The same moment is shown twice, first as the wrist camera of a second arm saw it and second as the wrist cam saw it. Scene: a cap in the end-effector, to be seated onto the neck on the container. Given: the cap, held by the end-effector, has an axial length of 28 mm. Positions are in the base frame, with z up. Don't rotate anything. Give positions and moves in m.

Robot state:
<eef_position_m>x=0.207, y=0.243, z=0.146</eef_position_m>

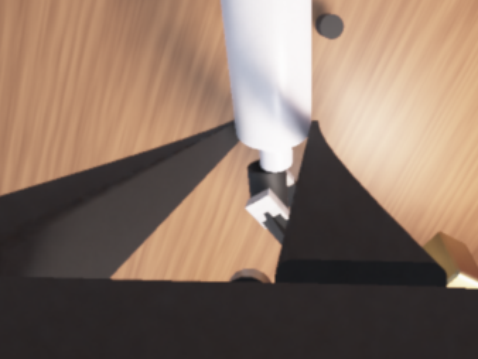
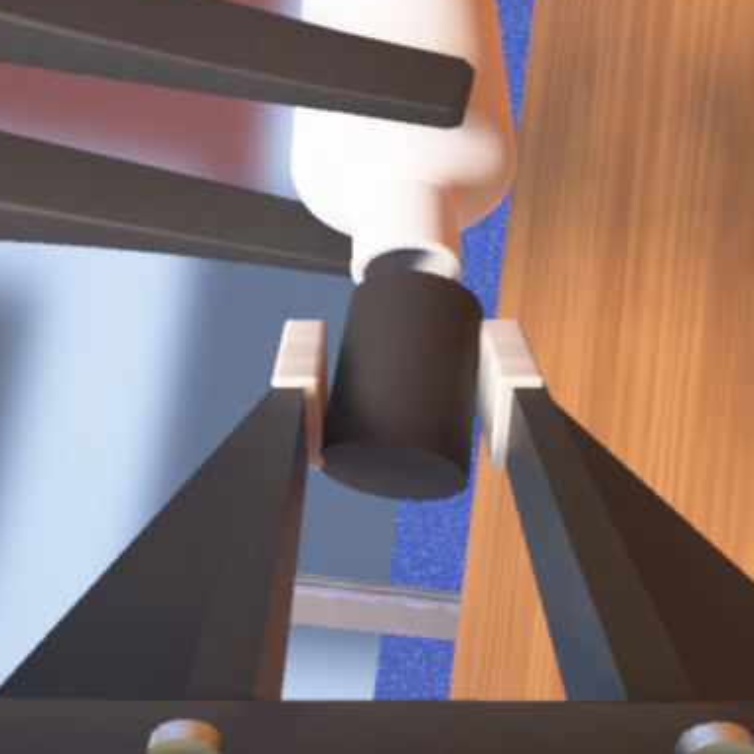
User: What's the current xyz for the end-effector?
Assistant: x=0.207, y=0.243, z=0.146
